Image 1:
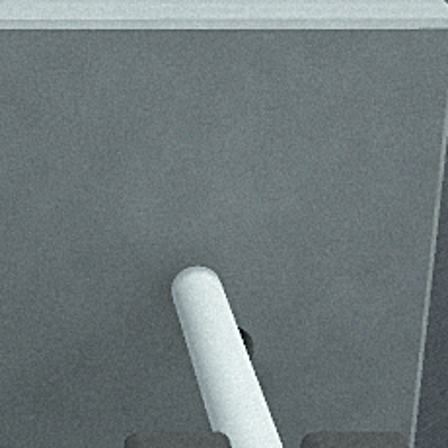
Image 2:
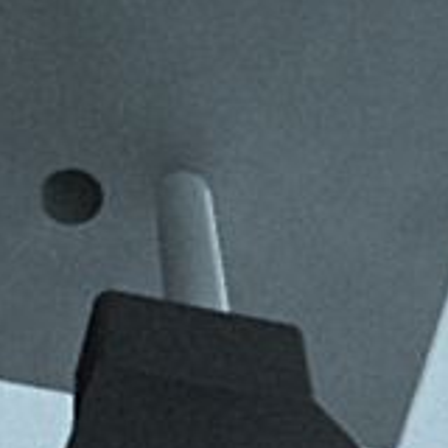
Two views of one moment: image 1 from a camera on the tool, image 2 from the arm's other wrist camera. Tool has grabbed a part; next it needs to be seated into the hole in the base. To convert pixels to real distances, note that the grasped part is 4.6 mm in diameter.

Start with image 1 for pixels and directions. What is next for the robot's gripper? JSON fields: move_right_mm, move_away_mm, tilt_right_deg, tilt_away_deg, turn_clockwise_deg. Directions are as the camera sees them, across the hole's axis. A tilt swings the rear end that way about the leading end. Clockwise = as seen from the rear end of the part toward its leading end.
{"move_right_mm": 1.6, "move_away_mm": 9.0, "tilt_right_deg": -4, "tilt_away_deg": 3, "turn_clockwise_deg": 0}
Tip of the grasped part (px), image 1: (196, 288)
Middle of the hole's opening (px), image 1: (226, 349)
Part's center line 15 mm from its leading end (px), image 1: (227, 380)
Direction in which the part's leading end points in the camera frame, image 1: [-0.05, -0.26, 0.96]
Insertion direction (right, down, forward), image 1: [0.00, -0.31, 0.95]
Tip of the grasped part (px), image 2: (181, 196)
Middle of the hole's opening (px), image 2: (71, 197)
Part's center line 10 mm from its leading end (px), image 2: (191, 275)
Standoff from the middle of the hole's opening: 2.6 mm
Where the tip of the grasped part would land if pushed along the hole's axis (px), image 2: (180, 179)
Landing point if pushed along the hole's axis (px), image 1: (193, 273)

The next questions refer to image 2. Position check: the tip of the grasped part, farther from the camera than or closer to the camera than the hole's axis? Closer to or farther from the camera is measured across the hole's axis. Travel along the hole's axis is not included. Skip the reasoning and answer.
Closer

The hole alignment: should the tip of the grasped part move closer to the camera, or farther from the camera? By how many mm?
1.6 mm farther
